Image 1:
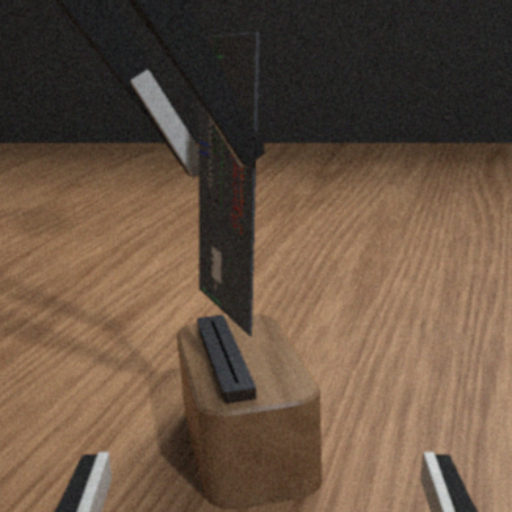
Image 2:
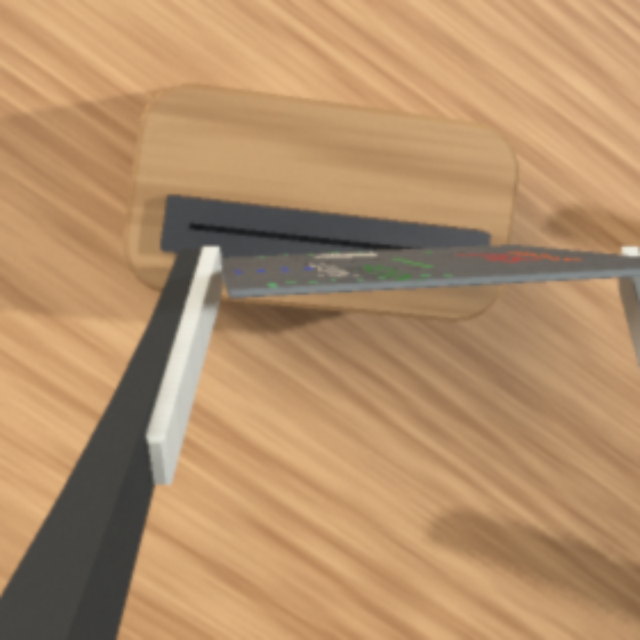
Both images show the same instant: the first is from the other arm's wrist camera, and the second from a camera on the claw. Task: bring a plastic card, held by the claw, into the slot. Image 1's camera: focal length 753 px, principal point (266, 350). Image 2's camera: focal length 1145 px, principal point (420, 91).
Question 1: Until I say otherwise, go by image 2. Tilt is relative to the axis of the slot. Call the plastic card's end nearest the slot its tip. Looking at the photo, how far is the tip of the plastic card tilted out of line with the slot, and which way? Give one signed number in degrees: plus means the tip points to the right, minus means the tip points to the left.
3°
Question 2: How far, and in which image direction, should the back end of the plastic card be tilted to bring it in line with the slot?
3° to the right
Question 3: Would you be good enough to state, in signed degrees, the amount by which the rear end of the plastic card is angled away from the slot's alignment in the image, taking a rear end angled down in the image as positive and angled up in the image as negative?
-6°
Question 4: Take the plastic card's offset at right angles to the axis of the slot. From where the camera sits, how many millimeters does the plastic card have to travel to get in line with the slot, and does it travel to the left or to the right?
4.4 mm, to the left
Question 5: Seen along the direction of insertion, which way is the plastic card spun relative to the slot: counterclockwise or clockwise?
It's spun counterclockwise.
